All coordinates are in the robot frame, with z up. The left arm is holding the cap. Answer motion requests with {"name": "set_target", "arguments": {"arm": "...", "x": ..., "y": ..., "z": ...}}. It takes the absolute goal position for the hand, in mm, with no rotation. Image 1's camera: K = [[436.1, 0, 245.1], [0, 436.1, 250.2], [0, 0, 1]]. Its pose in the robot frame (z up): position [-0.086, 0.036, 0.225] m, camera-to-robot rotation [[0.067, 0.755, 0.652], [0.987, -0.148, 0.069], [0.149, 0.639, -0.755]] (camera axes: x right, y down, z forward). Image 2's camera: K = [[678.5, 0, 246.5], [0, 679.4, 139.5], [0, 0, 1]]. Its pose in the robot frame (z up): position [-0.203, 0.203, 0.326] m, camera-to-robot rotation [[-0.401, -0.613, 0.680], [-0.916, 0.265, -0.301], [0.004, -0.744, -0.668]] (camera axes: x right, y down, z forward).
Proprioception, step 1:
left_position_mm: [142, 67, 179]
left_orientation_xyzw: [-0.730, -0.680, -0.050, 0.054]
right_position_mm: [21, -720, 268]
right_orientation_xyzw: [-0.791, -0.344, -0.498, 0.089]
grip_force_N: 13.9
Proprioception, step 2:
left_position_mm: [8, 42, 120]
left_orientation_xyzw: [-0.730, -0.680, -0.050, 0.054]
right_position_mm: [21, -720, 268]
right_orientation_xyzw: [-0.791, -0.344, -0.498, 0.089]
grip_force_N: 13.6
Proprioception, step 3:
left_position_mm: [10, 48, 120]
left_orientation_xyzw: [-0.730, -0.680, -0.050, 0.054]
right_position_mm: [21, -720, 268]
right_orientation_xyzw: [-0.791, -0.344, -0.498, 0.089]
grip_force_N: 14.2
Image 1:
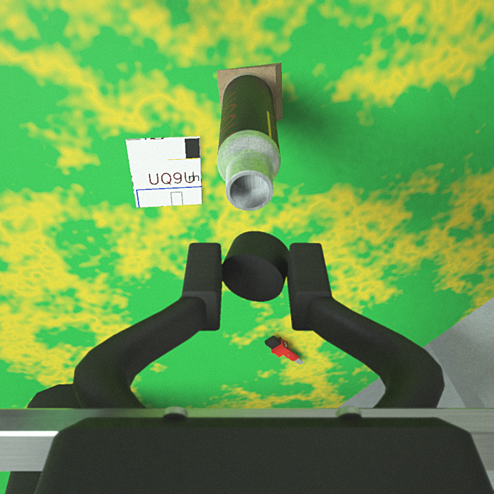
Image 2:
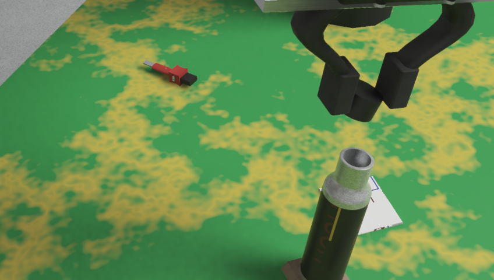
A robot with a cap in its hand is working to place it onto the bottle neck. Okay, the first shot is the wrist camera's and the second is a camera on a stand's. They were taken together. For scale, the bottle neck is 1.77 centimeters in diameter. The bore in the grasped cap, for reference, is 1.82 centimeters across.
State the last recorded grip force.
14.2 N

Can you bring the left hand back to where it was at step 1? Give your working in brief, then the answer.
Now at [10, 48, 120]
Move by [132, 19, 59]
x: 10 + 132 = 142
y: 48 + 19 = 67
z: 120 + 59 = 179
Answer: {"name": "set_target", "arguments": {"arm": "left", "x": 142, "y": 67, "z": 179}}

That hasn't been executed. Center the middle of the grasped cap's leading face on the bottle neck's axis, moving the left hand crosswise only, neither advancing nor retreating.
{"name": "set_target", "arguments": {"arm": "left", "x": 0, "y": 45, "z": 120}}
